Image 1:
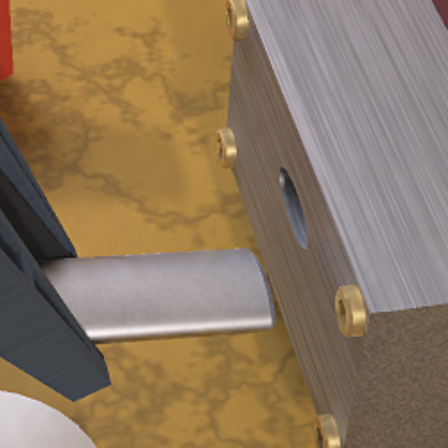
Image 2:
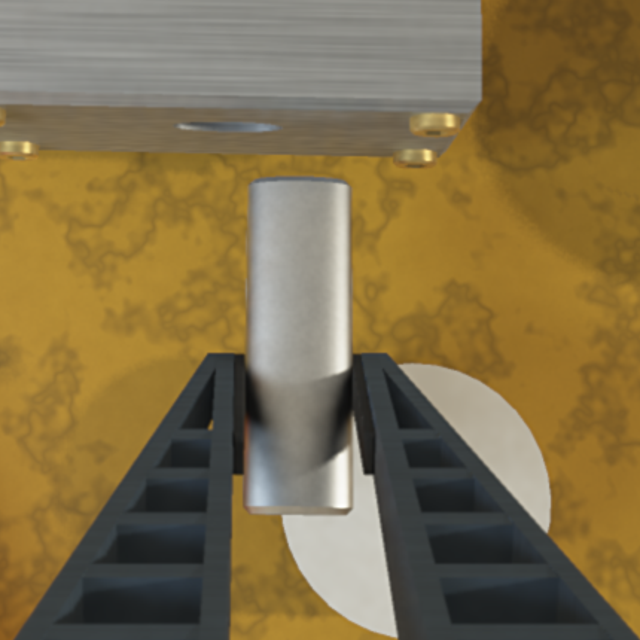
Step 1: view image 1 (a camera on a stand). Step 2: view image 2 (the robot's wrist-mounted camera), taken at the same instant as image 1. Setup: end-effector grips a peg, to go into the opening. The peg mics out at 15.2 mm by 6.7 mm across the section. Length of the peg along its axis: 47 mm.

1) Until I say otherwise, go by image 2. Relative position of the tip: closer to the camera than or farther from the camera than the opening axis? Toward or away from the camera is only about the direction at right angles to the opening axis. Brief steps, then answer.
Image 2: tip at (299, 180), opening at (227, 126)
Image 1: tip at (263, 289), opening at (293, 207)
Let g be the gap along the axis, d the offset away from image 2's camera, and s the offset to the right in image 2
s ≈ 10.6 mm
In image 2 it looks 7.6 mm out along the axis: 0.98 g + 0.19 d - 0.01 s = 7.6
In image 1 it looks 11.1 mm across the axis (down is positive): 0.69 d + 0.73 s = 11.1
Solving: g = 6.9 mm, d = 4.9 mm
Answer: farther

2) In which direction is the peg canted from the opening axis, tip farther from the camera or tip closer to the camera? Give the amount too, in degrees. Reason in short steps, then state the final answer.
If it were straight, the peg would be seen about 81° from end-on
It's seen about 74° from end-on
Its back end leans 81 - 74 = 7° closer to the camera, so its tip points farther from the camera
Answer: farther, 7°

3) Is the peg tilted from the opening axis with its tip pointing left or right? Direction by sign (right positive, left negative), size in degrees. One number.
-1
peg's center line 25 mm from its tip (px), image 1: (93, 299)
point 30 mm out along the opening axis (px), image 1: (91, 233)
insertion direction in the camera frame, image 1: [0.98, -0.14, 0.13]
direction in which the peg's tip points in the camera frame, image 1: [0.97, -0.07, 0.23]
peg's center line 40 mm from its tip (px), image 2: (298, 459)
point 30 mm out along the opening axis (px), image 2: (222, 337)
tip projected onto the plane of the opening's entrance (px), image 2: (300, 134)
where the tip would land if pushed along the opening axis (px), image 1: (308, 282)

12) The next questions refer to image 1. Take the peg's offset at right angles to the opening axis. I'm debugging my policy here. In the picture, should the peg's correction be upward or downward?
Upward
